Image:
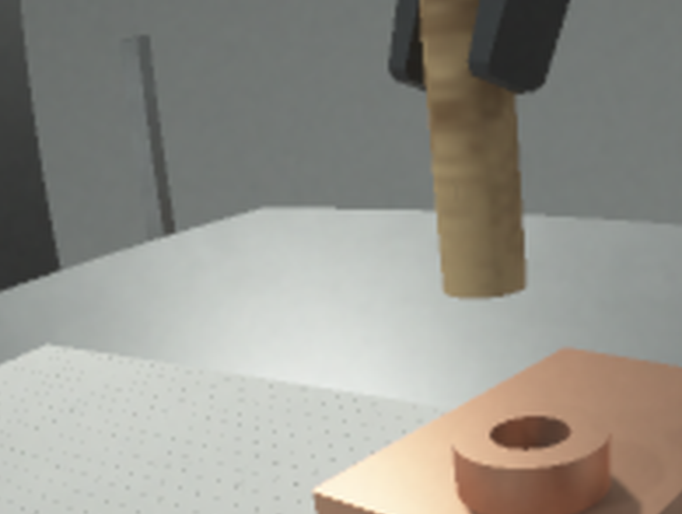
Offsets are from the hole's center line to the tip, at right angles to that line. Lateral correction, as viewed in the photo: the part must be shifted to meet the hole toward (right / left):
Right
